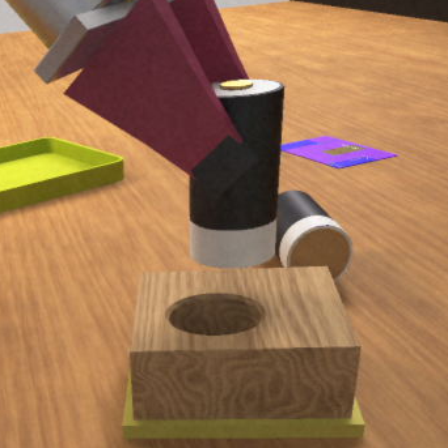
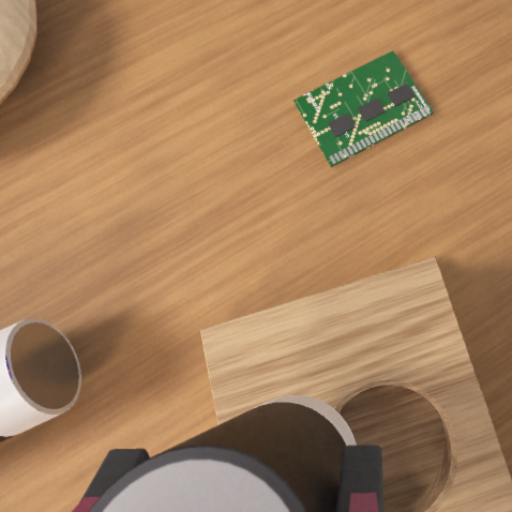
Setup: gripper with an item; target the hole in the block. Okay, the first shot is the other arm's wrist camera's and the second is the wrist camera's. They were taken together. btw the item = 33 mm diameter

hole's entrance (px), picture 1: (215, 313)
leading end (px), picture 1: (231, 253)
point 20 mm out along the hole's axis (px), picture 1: (215, 263)
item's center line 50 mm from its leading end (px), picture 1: (235, 120)
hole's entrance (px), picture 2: (388, 453)
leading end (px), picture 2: (292, 466)
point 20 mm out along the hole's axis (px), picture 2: (387, 472)
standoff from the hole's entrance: 15 mm
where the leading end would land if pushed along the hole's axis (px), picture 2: (303, 452)
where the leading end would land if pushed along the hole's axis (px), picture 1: (230, 289)
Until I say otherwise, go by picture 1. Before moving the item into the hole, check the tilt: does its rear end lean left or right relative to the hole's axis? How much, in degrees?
0°
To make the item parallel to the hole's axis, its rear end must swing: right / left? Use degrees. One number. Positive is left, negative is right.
0
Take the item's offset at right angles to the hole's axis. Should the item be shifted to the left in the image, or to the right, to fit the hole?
It should be shifted to the left.
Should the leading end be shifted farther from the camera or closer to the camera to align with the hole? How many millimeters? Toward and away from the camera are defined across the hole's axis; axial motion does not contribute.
closer, 23 mm
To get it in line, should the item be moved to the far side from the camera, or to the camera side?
To the camera side, 23 mm.
